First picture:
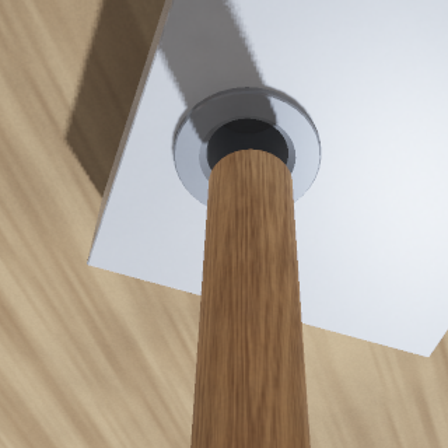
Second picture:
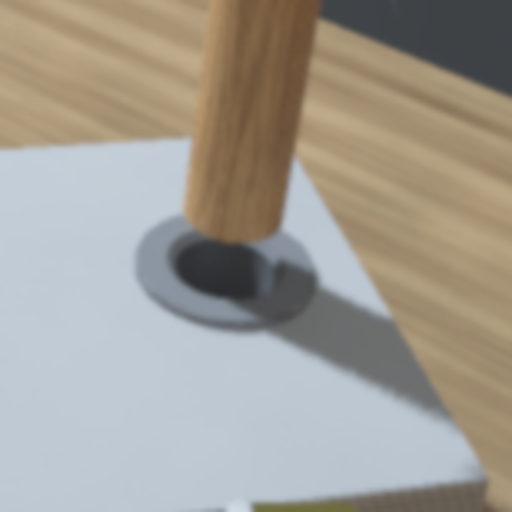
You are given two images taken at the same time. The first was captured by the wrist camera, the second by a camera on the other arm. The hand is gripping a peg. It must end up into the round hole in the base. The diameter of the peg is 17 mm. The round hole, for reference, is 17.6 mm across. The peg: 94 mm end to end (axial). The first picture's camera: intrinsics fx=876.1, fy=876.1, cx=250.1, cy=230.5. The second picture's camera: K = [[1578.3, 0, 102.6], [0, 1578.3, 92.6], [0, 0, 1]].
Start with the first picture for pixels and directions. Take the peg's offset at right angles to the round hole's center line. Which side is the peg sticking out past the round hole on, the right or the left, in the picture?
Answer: right
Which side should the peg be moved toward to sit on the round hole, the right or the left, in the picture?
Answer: left
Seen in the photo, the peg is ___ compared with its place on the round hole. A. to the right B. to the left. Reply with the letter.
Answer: A
